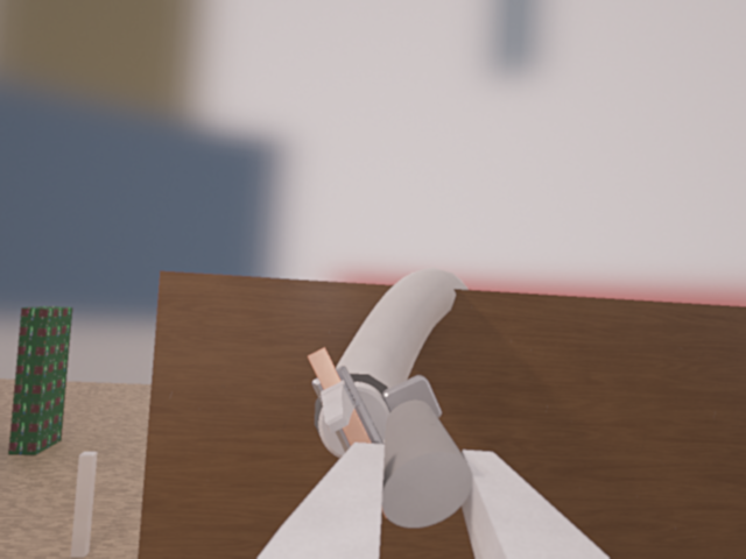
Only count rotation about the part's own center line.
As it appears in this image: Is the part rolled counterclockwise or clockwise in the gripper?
counterclockwise
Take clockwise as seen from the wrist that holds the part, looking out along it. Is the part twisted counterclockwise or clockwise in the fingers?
counterclockwise
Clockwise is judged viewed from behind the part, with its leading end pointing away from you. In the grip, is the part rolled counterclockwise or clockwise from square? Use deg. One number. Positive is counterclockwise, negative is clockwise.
+30
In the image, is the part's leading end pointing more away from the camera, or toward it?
away
